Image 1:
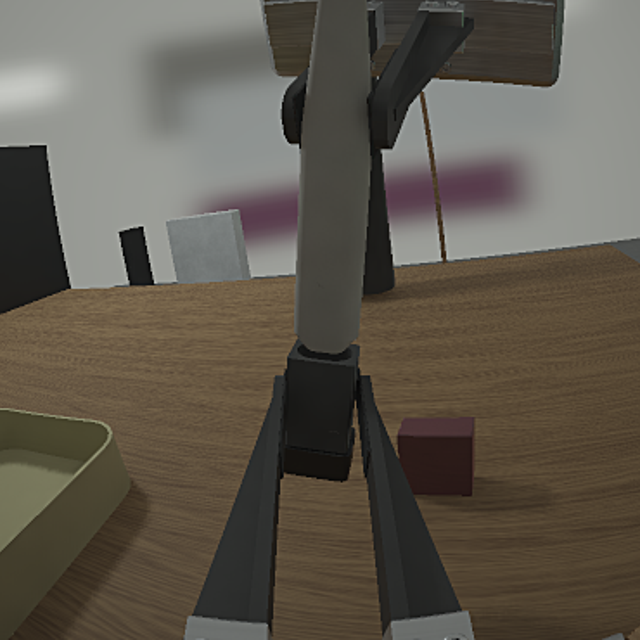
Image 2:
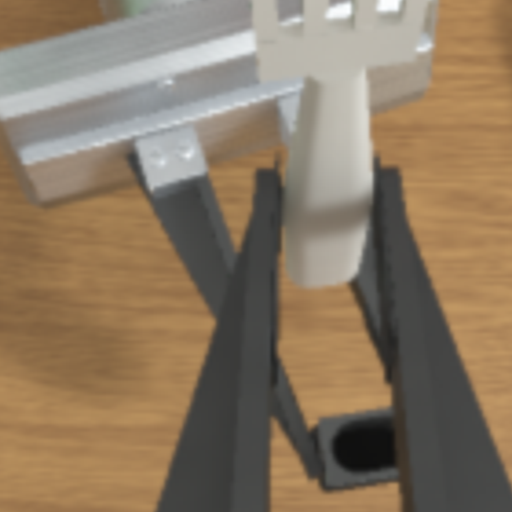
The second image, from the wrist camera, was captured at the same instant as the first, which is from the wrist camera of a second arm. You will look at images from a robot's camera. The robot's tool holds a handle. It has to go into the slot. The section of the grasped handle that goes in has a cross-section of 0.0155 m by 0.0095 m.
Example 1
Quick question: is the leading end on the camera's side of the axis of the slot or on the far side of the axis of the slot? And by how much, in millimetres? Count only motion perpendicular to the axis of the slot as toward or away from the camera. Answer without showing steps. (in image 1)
39 mm to the camera's side
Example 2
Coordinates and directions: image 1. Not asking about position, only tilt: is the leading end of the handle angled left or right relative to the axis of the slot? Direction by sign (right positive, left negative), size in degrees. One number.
0
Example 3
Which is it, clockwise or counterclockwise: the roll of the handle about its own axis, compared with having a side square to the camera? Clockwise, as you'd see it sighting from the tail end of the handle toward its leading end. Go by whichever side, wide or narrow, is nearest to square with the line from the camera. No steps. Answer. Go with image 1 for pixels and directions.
Clockwise
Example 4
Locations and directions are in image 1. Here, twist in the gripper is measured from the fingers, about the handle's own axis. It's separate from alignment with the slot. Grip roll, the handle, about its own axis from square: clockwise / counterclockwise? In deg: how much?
8 deg counterclockwise
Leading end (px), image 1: (325, 347)
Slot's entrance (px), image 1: (325, 351)
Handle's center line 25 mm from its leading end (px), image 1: (331, 245)
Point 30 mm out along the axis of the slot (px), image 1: (330, 265)
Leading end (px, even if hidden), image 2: (322, 269)
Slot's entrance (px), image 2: (372, 444)
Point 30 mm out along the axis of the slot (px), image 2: (382, 436)
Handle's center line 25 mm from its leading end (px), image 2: (324, 239)
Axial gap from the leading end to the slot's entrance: 20 mm
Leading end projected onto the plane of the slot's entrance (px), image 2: (320, 289)
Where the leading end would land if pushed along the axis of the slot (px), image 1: (320, 417)
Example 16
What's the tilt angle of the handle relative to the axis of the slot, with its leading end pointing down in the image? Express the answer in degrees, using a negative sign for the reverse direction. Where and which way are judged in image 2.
0
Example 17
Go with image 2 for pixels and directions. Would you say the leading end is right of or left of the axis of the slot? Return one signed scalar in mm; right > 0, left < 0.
-12
